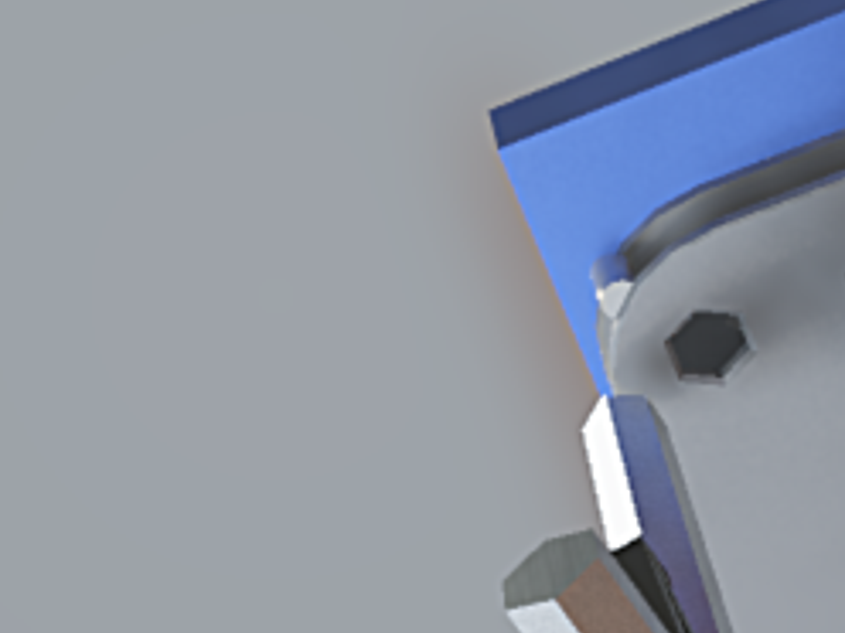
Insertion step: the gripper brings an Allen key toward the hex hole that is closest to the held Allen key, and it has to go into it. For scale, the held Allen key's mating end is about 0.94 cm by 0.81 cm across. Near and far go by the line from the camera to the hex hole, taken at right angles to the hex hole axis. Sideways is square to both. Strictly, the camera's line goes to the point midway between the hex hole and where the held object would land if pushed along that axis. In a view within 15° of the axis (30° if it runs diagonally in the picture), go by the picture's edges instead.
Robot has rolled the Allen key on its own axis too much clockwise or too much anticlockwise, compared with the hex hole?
anticlockwise
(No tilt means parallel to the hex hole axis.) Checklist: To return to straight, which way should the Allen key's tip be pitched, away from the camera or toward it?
The tip should be pitched 4.7° toward the camera.
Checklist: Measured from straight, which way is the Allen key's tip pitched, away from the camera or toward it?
The tip is pitched 4.7° away from the camera.
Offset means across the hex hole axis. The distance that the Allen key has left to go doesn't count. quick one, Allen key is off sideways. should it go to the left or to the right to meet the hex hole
to the right
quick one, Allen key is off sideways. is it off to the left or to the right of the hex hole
to the left
